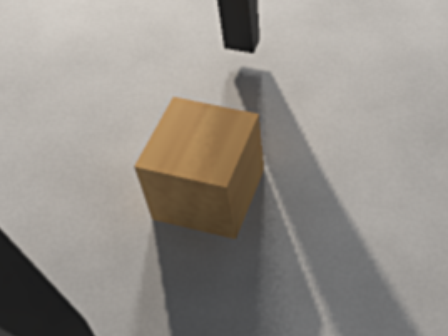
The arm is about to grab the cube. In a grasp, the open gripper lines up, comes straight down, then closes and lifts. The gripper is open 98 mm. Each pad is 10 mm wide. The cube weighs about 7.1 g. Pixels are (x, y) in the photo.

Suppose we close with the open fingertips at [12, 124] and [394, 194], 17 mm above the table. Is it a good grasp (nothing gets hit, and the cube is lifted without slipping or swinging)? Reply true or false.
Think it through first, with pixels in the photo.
Way in: clear.
The fingers overlap it by 5 mm from their tips.
Width at the pads: 22 mm
Once gripped, the pads press on it head-on.
Weight: about 7.1 g
Center of mass: [204, 167], 2 mm horizontally from the middle of where it's gripped
The pads can hold that.
Answer: true
